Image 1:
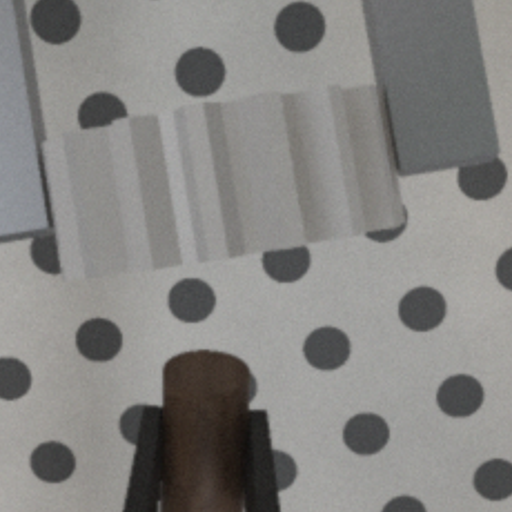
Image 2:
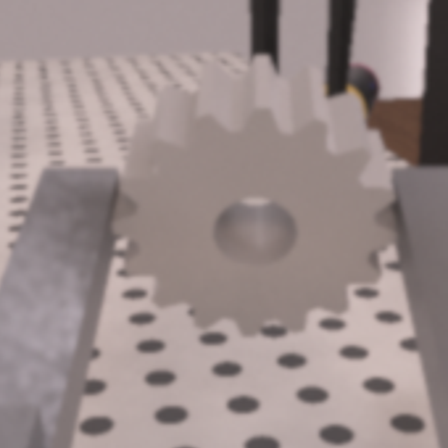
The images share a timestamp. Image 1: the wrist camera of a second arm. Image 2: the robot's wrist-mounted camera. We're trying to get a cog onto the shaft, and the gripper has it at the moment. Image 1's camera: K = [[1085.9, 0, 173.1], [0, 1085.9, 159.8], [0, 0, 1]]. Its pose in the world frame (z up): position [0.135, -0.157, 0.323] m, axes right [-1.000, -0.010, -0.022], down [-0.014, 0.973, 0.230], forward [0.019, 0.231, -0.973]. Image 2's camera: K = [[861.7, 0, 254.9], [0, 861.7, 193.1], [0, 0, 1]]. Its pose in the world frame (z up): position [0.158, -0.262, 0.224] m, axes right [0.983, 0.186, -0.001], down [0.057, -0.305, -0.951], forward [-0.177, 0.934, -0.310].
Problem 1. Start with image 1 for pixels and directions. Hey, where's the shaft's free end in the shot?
(206, 370)
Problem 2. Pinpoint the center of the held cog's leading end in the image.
(232, 251)
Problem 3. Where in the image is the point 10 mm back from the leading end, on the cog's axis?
(220, 180)
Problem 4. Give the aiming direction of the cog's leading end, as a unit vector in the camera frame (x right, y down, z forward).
[0.16, 0.98, -0.06]
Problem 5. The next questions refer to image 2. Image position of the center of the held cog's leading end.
(255, 173)
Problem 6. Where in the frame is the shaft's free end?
(288, 172)
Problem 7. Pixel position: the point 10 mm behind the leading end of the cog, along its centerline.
(255, 203)
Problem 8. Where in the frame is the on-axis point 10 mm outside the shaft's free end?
(280, 182)
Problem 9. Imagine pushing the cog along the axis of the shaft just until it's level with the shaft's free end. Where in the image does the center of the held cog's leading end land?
(275, 152)
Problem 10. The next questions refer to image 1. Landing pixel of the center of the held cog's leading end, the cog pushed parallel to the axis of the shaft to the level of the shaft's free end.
(227, 384)
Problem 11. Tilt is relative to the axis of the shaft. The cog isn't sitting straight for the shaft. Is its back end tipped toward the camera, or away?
Away
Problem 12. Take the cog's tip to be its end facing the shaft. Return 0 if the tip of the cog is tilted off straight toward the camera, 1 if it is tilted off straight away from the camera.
0
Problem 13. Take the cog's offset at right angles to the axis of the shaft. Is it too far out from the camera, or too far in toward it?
Too far in toward the camera, 3.8 mm.
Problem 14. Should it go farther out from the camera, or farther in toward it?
Farther out from the camera, 3.8 mm.
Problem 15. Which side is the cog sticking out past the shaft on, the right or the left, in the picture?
right
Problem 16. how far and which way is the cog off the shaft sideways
3.1 mm right
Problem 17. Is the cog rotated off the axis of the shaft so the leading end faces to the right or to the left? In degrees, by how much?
Right, 12°
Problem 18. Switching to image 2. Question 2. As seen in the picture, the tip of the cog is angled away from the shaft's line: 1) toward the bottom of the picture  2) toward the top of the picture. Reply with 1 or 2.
2
